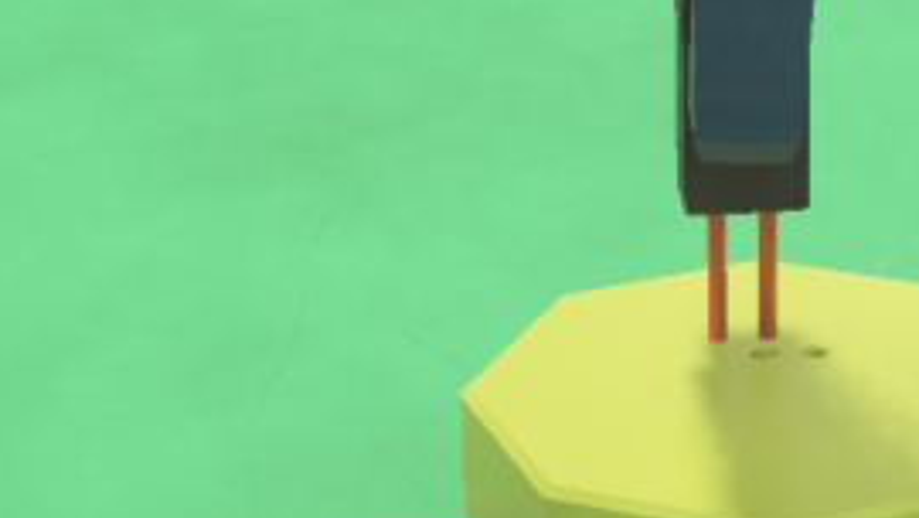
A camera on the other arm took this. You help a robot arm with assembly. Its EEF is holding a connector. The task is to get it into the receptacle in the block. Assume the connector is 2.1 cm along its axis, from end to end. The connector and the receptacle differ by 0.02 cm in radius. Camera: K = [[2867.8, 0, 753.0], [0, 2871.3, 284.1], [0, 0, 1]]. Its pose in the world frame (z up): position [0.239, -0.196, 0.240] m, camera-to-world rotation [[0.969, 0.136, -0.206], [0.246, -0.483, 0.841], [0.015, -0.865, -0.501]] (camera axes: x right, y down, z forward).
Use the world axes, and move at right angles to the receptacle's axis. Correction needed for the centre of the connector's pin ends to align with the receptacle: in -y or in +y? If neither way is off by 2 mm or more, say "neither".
neither

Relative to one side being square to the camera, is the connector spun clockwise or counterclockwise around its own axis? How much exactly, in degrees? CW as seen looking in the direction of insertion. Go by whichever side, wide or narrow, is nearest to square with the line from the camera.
8° counterclockwise

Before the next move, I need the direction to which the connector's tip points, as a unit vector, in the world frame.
[0.04, -0.10, -0.99]

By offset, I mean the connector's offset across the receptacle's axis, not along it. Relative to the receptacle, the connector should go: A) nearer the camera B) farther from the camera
A

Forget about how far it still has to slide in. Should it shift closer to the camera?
Yes

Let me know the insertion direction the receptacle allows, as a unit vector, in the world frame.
[0.04, -0.10, -0.99]

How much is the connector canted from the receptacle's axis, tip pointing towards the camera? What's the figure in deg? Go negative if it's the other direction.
0

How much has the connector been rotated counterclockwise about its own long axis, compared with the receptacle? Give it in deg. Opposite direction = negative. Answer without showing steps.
+6

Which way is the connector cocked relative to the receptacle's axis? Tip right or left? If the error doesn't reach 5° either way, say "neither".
neither

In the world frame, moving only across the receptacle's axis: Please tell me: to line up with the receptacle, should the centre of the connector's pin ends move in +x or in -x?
+x

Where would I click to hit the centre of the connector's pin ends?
(742, 337)

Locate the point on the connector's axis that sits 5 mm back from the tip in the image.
(742, 245)

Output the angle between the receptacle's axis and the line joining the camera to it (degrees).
65

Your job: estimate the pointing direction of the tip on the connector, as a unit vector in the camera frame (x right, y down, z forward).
[0.00, 0.91, 0.41]

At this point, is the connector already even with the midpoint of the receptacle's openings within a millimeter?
Yes

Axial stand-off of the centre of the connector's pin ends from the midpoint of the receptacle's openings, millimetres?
0.3 mm

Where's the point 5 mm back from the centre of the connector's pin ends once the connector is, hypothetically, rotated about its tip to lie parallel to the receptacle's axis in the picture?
(742, 245)

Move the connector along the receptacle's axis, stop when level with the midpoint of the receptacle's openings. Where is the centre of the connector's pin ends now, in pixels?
(742, 343)

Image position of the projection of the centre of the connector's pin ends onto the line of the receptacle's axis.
(788, 346)
